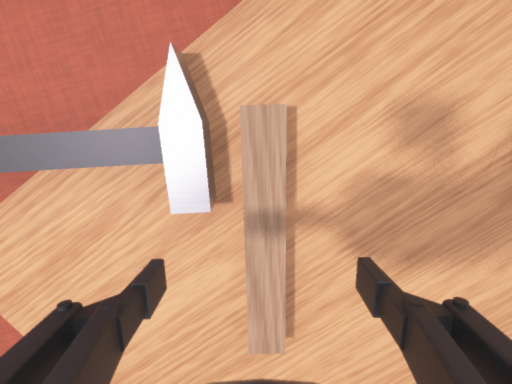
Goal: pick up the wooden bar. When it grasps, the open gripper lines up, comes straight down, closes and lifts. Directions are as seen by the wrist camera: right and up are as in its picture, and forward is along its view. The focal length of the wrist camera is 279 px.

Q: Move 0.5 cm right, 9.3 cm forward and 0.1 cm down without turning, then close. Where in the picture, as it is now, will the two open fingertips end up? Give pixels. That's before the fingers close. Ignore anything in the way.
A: (209, 241) and (320, 240)

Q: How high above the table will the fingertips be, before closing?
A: 2.2 cm

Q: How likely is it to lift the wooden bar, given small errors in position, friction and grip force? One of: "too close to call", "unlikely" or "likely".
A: too close to call

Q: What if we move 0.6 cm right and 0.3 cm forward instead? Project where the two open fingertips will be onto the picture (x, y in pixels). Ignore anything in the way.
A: (180, 272) and (366, 270)

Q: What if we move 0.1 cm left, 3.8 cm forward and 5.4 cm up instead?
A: (185, 167) and (332, 165)

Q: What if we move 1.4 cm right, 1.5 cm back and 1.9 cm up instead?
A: (187, 239) and (402, 237)

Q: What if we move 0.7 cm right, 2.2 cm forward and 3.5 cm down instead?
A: (192, 325) and (355, 324)
